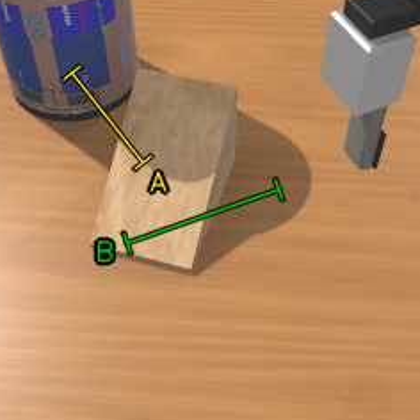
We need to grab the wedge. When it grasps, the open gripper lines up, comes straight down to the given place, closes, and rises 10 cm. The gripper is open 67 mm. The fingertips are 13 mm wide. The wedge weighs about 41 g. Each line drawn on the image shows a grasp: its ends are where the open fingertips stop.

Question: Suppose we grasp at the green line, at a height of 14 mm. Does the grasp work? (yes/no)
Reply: no
